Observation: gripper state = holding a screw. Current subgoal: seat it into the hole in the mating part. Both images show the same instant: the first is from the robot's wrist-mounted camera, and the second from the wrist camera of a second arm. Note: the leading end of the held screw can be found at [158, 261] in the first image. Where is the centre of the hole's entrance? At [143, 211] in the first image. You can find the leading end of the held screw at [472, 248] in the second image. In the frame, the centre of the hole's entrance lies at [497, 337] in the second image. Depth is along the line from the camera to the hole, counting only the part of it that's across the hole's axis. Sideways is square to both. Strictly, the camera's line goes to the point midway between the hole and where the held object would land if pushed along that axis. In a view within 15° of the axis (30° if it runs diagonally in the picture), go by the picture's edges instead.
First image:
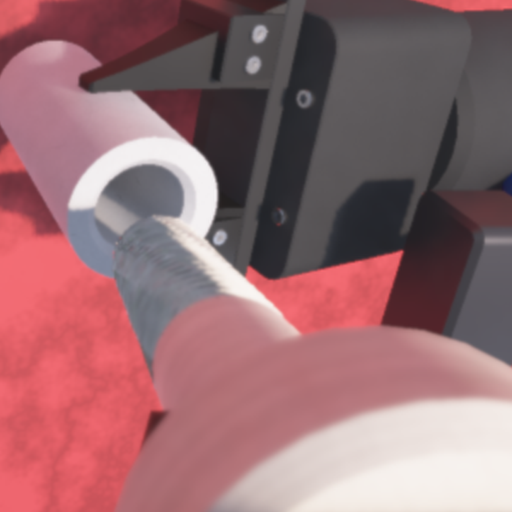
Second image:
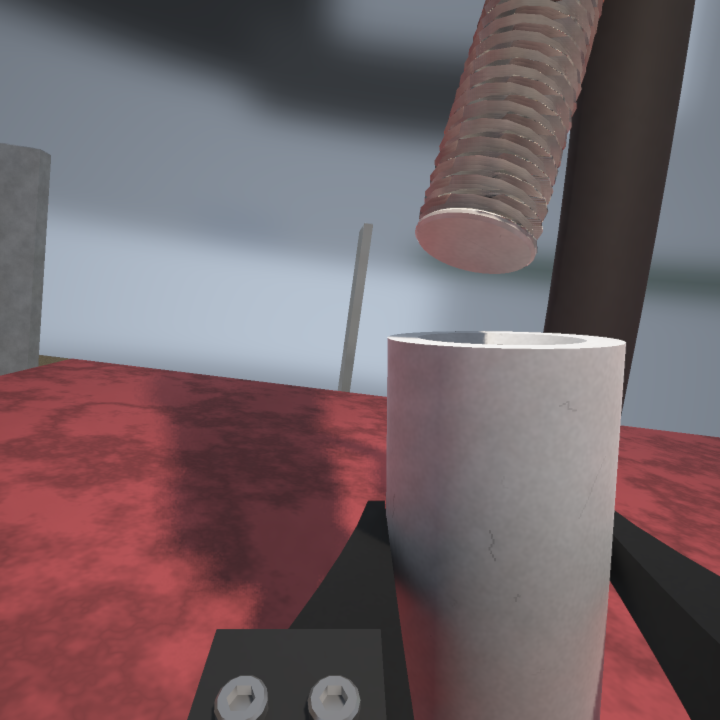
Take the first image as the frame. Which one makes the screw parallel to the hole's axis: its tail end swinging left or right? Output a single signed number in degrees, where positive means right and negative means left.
+1
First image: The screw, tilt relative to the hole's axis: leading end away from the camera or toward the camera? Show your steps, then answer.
Leading end at [158, 261]
50 mm back along its center line: [208, 338]
If it were straight, that would be at [284, 428]
The difference has a component of 94.4 px toward the camera
At about 4.68 px/mm, that's 94.4 / 4.68 = 20.2 mm
Its tail end leans asin(20.2 / 50) = 24° that way, so its leading end points away from the camera
So: away
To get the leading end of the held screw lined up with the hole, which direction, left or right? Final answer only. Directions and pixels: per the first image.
right
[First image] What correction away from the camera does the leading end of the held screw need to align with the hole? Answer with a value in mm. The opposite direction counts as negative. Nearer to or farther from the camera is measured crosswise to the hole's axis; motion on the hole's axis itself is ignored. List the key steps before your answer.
The first image: leading end at [158, 261], hole at [143, 211]
The second image: leading end at [472, 248], hole at [497, 337]
Let g be the gap along the axis, d the offset away from the first image's camera, and s the offset to the right in the first image
s ≈ -3.9 mm
In the first image it looks 9.9 mm out along the axis: 0.58 g + 0.81 d + 0.02 s = 9.9
In the second image it looks 14.2 mm out along the axis: 1.0 g - 0.06 d - 0.04 s = 14.2
Solving: g = 14.2 mm, d = 2.2 mm
So: -2.2
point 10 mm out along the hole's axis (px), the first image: [160, 233]
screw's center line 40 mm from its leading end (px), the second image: [531, 40]
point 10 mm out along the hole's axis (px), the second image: [500, 274]
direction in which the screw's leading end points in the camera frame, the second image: [-0.30, 0.94, -0.16]
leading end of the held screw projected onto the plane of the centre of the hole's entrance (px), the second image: [469, 337]
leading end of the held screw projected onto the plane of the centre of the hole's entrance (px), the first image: [134, 228]
